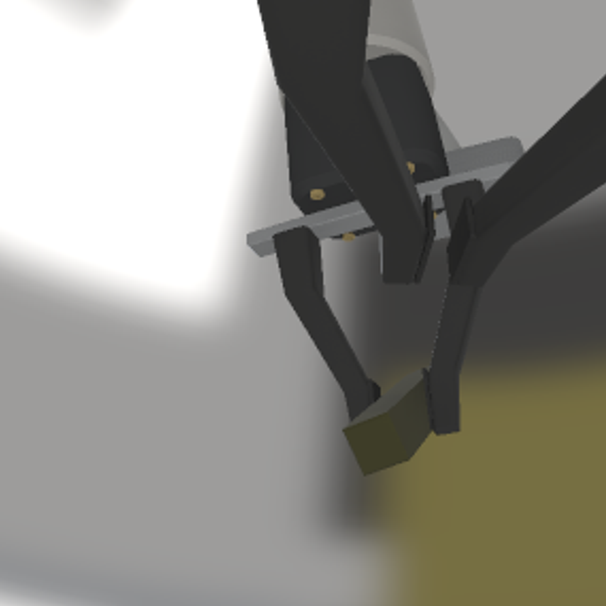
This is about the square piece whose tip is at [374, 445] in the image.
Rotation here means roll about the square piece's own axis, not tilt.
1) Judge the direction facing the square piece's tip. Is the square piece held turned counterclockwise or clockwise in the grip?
Counterclockwise
